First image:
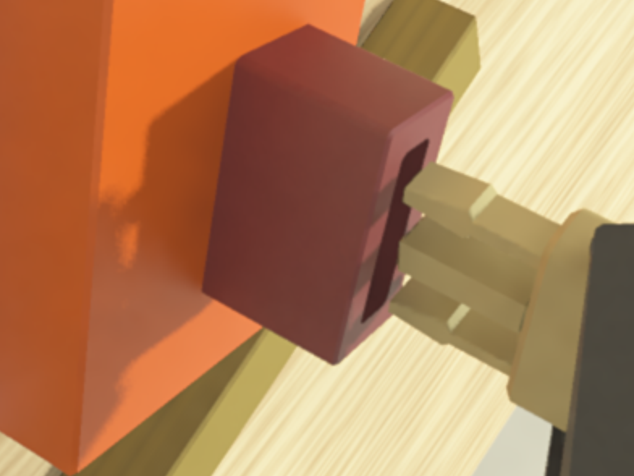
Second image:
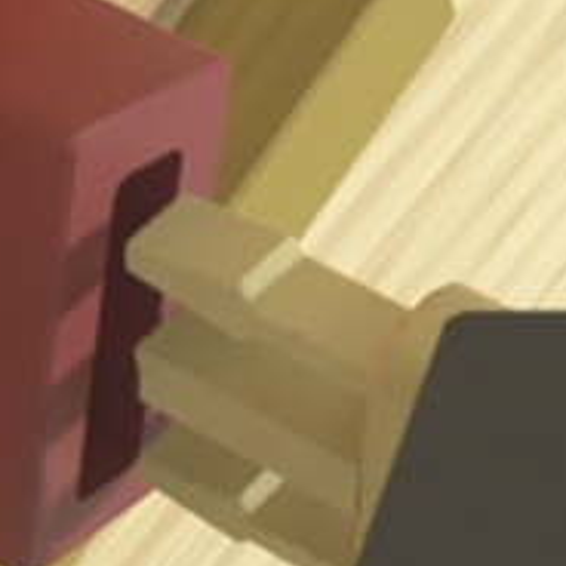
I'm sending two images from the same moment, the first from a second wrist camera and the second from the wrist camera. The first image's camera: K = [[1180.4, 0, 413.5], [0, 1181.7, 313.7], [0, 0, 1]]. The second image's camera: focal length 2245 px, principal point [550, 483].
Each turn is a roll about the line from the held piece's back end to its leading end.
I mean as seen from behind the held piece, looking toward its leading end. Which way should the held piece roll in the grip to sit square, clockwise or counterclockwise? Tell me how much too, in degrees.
11° counterclockwise

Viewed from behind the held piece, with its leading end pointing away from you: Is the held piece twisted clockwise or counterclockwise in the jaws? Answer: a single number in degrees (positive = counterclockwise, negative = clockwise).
-11
